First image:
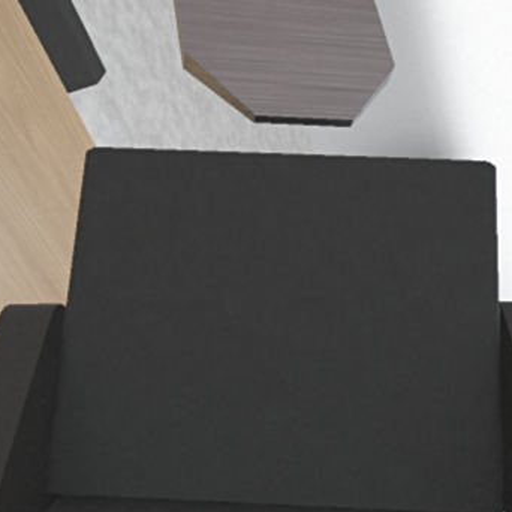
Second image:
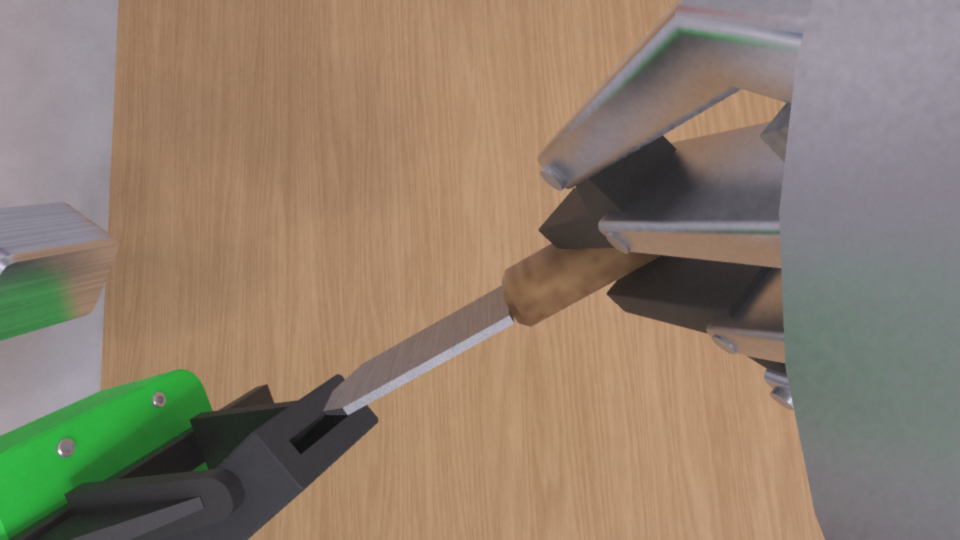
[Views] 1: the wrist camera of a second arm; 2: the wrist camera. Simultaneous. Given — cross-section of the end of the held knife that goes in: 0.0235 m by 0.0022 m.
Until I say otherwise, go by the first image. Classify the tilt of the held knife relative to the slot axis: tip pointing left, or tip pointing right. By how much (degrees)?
right, 12°
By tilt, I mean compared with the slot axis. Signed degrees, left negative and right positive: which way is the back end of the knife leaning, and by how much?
-12°
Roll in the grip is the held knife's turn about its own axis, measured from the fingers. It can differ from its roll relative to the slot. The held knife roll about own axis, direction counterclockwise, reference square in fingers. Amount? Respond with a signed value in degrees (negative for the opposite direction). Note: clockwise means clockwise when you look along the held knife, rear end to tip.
1
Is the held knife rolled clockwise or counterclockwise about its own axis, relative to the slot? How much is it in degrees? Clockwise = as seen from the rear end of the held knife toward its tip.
counterclockwise, 15°
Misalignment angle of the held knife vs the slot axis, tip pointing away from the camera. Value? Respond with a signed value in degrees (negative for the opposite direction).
-13
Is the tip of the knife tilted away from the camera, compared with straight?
No
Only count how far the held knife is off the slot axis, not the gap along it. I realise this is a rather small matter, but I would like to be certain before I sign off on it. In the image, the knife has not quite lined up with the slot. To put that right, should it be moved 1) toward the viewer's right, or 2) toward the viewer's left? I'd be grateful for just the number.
2
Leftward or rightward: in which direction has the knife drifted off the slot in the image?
Rightward
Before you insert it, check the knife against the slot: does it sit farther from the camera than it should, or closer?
Closer
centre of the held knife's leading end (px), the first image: (304, 121)
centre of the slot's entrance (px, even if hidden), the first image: (291, 195)
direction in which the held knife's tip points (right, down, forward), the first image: [0.16, 0.87, -0.46]
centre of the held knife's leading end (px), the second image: (329, 402)
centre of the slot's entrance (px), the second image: (323, 424)
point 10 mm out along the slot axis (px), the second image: (346, 403)
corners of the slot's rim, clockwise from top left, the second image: (288, 440), (343, 398), (353, 411), (300, 454)
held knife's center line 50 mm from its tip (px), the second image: (498, 308)
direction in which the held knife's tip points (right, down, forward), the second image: [-0.86, 0.49, 0.17]
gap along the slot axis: 7 mm
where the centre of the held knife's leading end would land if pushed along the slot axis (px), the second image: (313, 417)
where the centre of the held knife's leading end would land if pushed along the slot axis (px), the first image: (301, 181)
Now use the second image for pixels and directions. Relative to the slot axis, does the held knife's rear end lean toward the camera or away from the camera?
away
